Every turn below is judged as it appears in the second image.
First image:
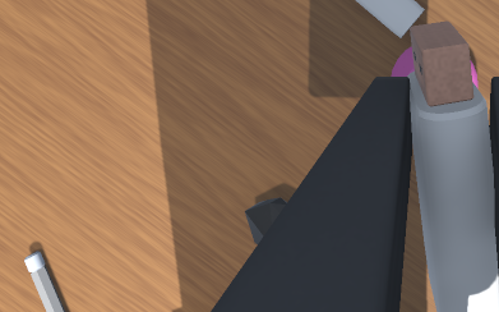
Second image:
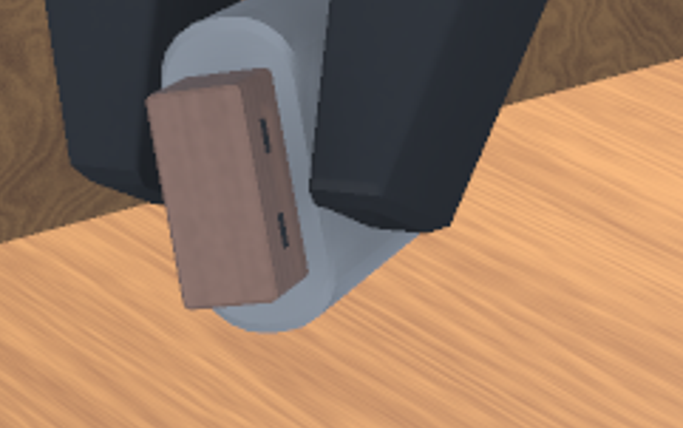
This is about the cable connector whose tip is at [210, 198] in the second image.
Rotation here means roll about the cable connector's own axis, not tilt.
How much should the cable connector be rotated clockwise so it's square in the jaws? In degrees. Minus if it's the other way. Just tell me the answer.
11
